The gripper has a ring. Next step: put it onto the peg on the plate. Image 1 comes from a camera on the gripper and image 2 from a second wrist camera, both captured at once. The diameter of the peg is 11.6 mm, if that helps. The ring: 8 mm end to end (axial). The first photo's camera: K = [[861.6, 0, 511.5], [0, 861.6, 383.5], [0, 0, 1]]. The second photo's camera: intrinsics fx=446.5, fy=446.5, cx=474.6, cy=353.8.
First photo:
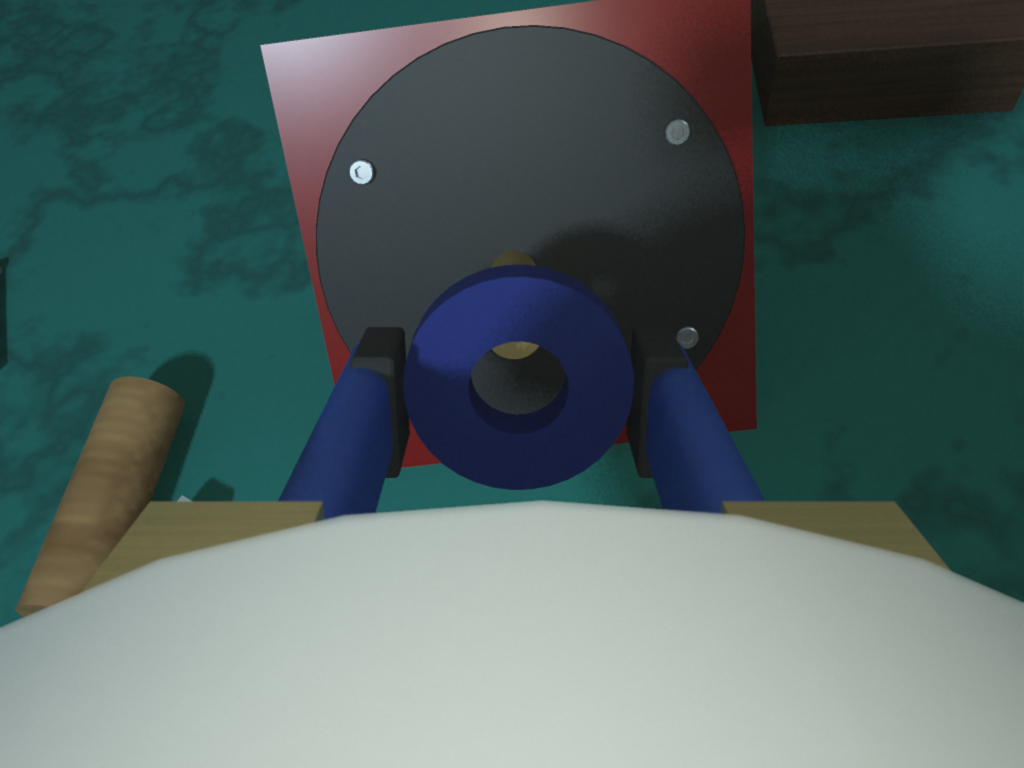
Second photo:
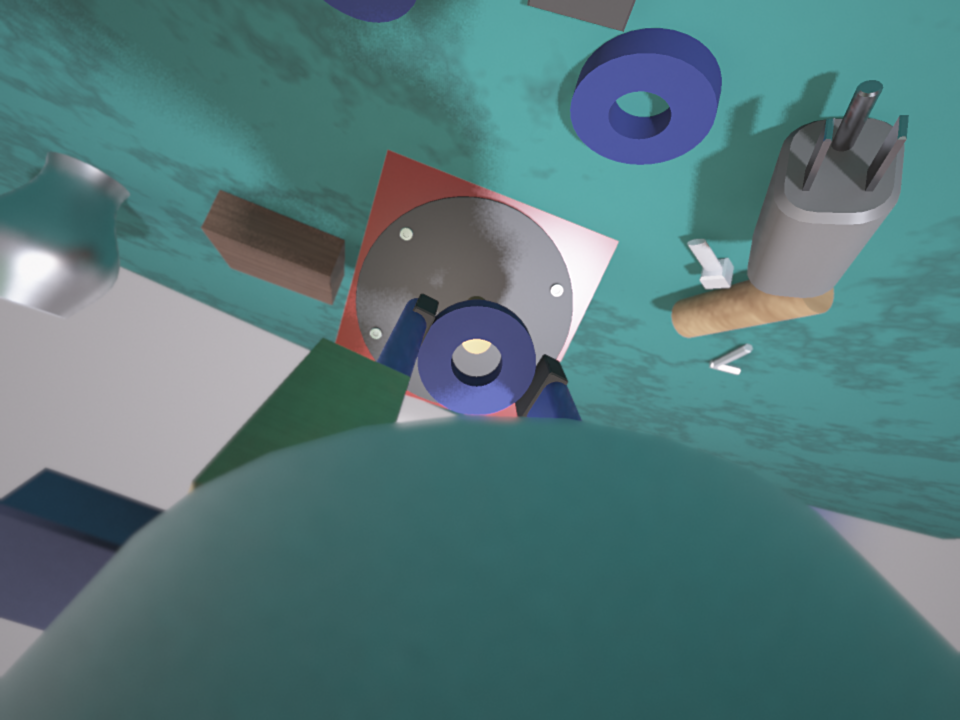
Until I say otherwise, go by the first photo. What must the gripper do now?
It's lined up and straight, so guide it straight on.
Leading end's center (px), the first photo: (518, 370)
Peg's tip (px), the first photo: (514, 331)
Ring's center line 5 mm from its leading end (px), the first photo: (518, 381)
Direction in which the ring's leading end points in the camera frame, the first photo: [0.00, -0.38, 0.92]
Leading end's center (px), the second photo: (476, 354)
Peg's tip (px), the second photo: (476, 339)
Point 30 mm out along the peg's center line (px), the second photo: (476, 371)
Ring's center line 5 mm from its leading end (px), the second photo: (476, 359)
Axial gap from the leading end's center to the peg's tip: 0.0181 m
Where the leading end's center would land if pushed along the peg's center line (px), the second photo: (476, 336)
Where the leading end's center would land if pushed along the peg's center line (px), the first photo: (517, 337)
